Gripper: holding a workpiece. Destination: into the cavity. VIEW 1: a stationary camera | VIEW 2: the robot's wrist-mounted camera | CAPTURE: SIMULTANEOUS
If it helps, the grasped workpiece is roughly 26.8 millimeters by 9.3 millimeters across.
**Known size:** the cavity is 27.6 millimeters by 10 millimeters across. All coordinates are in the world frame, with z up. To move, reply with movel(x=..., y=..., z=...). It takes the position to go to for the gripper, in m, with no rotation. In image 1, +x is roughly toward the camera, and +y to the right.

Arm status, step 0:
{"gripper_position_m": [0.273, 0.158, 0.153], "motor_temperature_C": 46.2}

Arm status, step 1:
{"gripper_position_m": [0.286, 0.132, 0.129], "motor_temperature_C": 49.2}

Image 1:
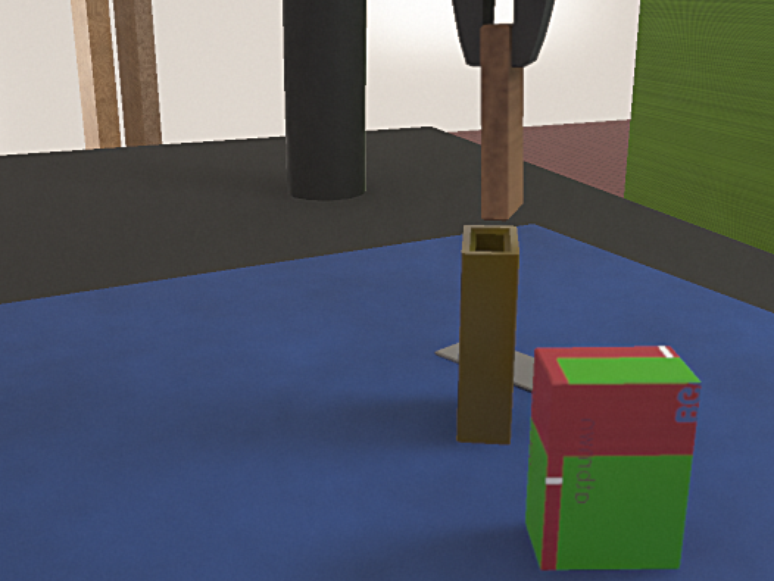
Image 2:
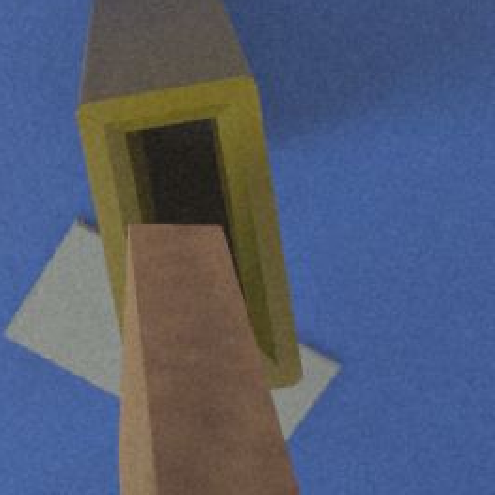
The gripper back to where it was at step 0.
movel(x=0.273, y=0.158, z=0.153)

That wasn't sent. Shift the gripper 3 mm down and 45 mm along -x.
movel(x=0.241, y=0.132, z=0.126)
